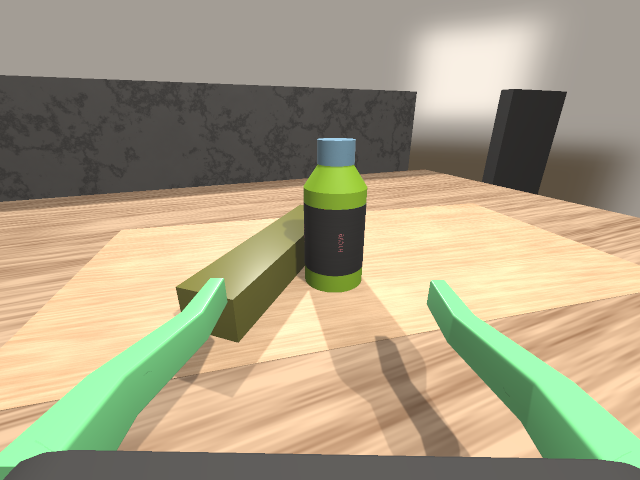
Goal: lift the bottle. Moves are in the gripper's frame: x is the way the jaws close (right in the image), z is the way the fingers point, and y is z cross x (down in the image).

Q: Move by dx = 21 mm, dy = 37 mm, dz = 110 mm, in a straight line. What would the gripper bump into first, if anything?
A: The bar

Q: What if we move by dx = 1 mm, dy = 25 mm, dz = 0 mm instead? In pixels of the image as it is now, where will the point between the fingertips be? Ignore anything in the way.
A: [327, 332]

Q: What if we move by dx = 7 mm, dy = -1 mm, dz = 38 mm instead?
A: [337, 256]
